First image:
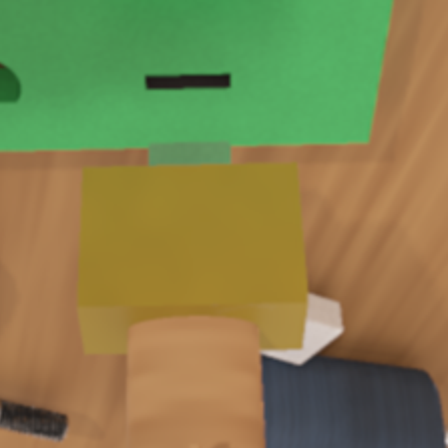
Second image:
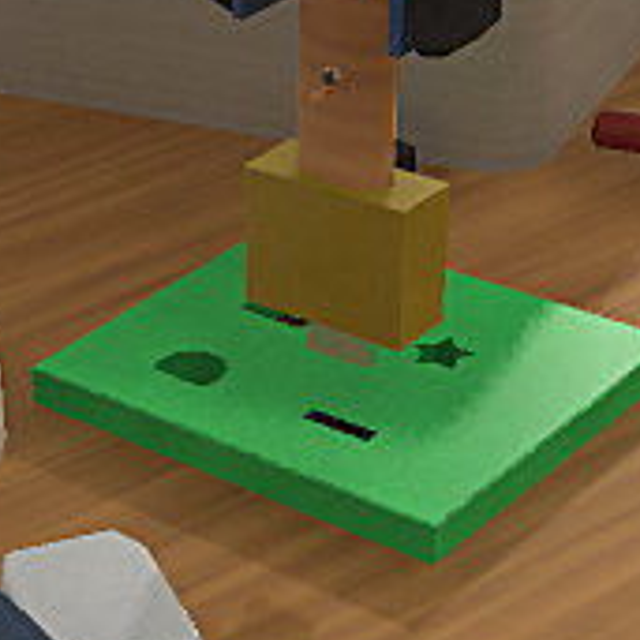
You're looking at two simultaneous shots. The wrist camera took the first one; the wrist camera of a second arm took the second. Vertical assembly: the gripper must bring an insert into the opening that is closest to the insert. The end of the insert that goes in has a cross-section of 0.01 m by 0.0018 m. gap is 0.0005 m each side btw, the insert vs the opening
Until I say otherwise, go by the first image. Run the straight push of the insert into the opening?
Yes. It's lined up and straight, so guide it straight in.
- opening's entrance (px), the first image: (188, 81)
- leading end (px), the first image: (189, 146)
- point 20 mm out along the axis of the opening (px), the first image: (190, 205)
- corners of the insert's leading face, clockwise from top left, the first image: (150, 143), (228, 141), (228, 150), (150, 152)
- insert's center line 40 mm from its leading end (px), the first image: (195, 436)
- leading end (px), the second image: (341, 356)
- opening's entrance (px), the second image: (340, 424)
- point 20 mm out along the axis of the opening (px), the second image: (342, 296)
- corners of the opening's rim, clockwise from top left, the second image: (302, 417), (313, 408), (378, 433), (366, 441)
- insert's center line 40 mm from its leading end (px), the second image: (347, 73)
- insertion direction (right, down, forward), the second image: [0.08, 0.80, 0.60]
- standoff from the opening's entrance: 10.8 mm
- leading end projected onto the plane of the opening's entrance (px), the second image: (340, 424)
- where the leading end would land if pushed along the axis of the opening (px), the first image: (188, 81)
